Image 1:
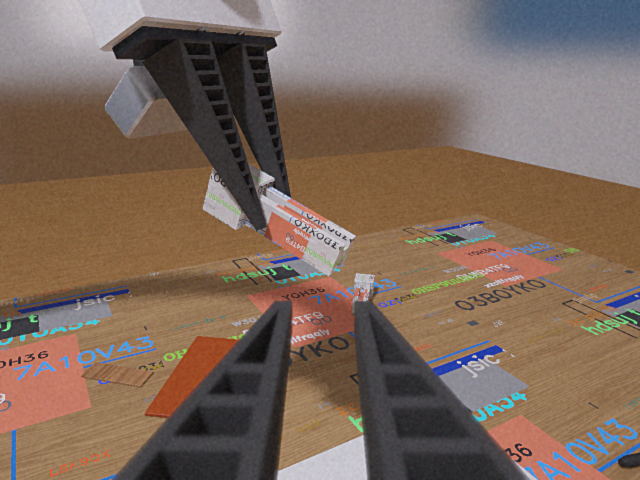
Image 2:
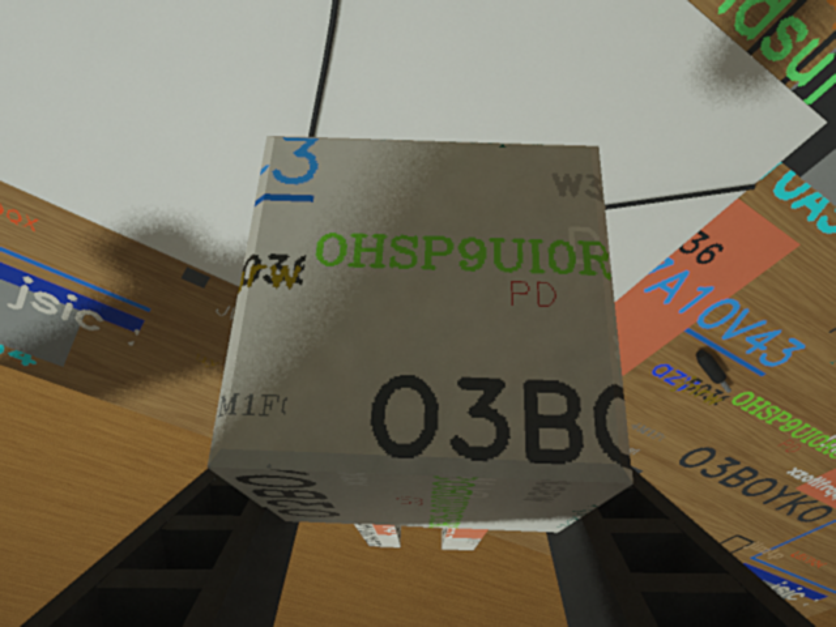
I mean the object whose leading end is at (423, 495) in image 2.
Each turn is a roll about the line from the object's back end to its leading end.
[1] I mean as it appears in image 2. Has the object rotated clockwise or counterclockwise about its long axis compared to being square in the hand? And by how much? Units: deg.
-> Clockwise, 2°
